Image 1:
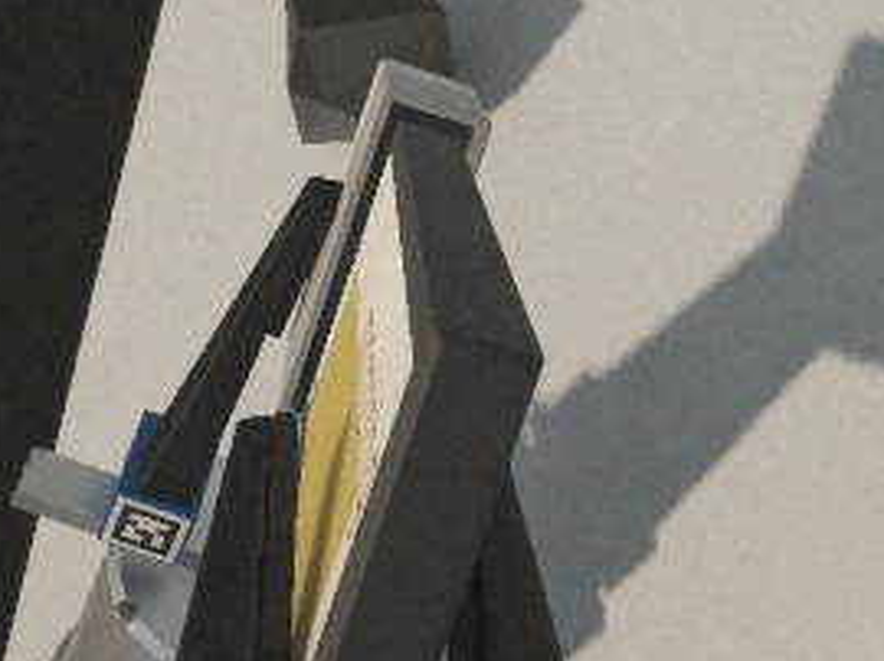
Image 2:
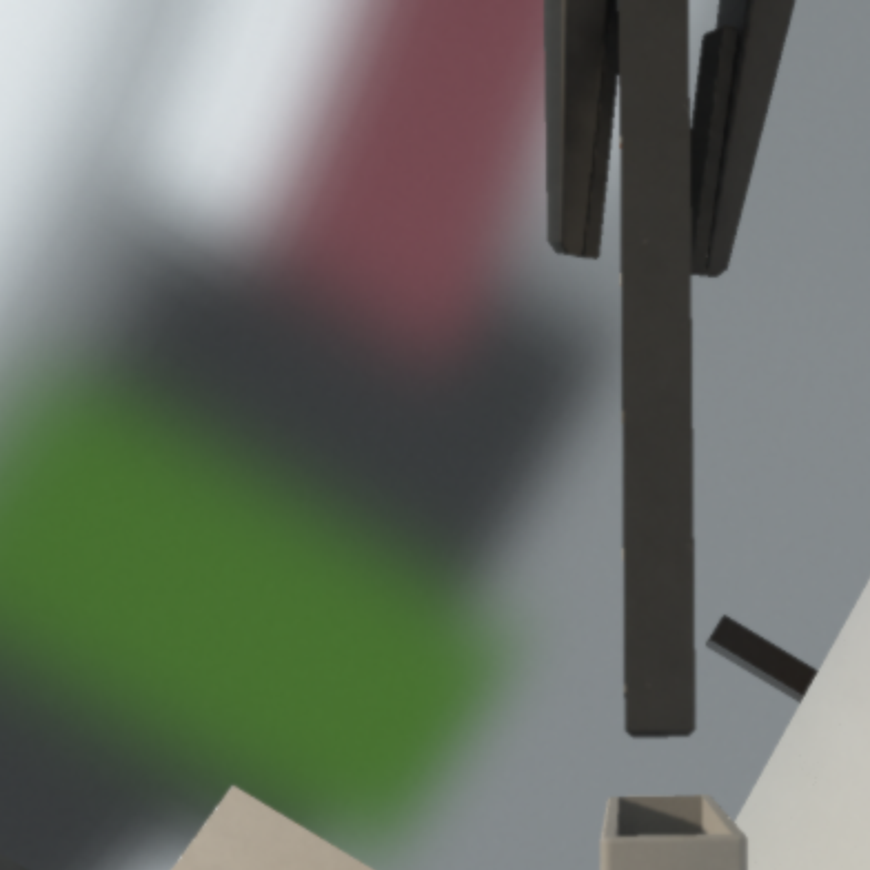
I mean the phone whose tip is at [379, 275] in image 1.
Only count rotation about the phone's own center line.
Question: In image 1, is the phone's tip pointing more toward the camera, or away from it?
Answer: away

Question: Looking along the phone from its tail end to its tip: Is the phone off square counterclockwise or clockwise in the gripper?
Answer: clockwise
